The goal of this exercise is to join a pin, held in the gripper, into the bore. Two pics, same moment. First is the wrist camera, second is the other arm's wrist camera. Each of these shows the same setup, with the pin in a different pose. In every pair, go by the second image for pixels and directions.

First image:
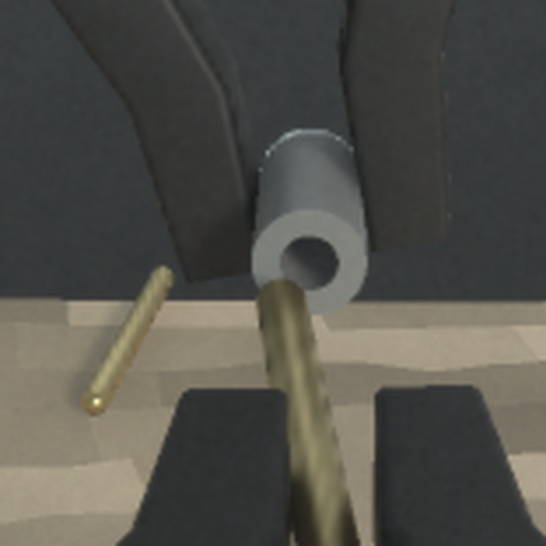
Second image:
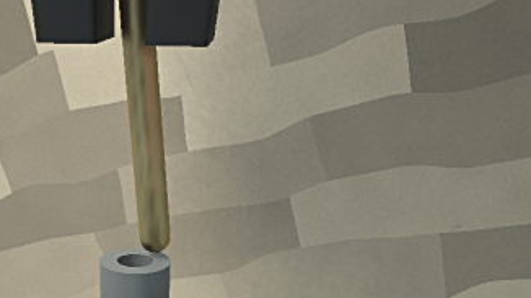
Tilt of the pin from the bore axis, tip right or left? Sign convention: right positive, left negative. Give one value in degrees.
+6
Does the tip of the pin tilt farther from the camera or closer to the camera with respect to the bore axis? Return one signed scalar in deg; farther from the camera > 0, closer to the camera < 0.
-7
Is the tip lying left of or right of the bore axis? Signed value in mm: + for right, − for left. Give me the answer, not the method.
+3.4
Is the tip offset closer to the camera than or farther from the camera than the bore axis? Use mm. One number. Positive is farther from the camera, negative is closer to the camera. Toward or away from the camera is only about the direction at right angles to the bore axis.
+2.3
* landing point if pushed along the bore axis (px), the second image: [156, 255]

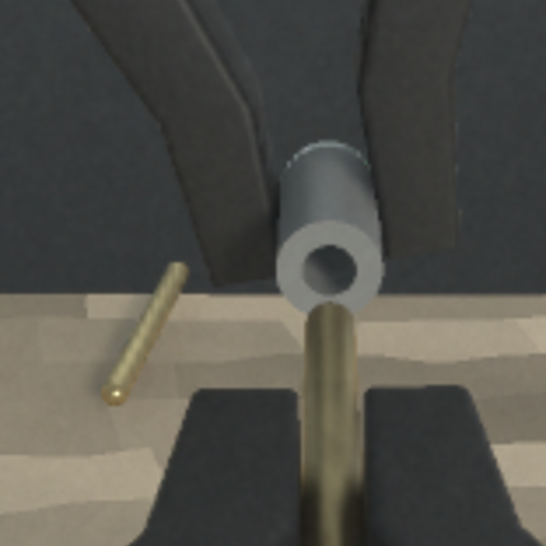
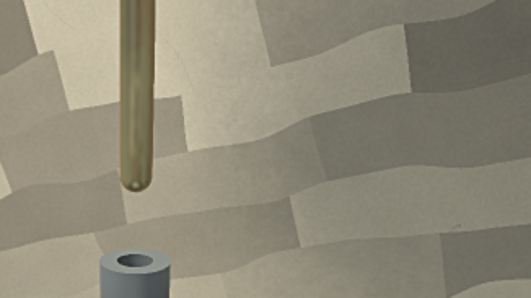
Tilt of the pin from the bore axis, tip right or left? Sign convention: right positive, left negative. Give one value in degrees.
0
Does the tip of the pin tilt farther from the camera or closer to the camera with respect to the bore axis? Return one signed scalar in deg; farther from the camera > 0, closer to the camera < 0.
0
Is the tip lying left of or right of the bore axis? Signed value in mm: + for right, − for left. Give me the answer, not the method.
0.0
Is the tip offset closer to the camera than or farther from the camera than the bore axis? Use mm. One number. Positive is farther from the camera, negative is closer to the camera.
0.0
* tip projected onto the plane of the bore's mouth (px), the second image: [135, 260]
